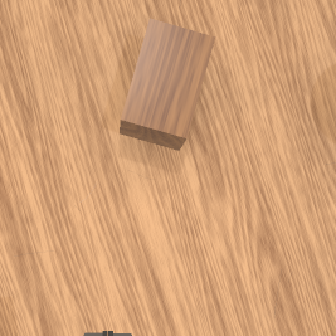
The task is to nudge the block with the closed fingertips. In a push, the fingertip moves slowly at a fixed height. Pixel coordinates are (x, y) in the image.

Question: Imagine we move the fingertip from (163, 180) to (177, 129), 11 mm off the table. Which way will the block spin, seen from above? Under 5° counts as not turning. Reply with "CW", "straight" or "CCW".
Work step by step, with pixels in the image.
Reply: In the image, it goes mostly up.
The center of mass is at (165, 87).
The push's line passes right of the center of mass.
Pushing up, right of the center of mass, turns it counterclockwise.
Answer: CCW
